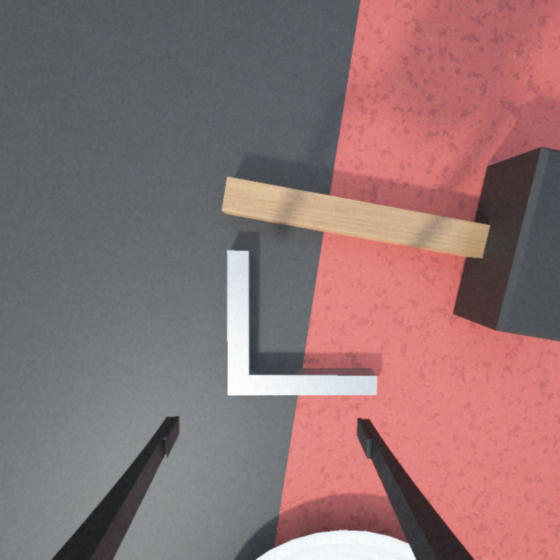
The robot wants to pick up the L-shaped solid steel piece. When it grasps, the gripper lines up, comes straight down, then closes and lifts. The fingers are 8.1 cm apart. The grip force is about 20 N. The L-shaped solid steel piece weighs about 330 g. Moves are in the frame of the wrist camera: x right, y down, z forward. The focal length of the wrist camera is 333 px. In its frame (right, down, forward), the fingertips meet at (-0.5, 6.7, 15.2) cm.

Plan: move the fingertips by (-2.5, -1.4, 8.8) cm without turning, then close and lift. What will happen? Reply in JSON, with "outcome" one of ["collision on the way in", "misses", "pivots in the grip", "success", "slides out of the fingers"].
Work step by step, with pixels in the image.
Open fingertips: (181, 352) and (294, 353)
Their height above the table: 0.9 cm
Way in: clear.
The fingers overlap it by 0.6 cm from their tips.
Width at the pads: 1.3 cm
Once gripped, the pads press on it head-on.
Weight: about 330 g
Center of mass: (273, 350), 2.5 cm horizontally from the middle of where it's gripped
The pads can hold that.
Answer: {"outcome": "success"}

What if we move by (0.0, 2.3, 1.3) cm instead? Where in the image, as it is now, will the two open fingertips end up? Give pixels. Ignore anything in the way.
(187, 458) and (350, 459)

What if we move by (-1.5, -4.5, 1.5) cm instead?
(159, 321) and (320, 324)

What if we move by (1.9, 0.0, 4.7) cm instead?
(235, 390) and (369, 391)

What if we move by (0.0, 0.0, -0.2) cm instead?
(178, 426) and (357, 427)

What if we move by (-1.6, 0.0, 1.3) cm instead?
(155, 413) and (318, 415)

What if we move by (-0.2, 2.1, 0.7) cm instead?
(179, 462) and (348, 463)

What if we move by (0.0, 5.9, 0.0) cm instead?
(178, 554) and (355, 553)
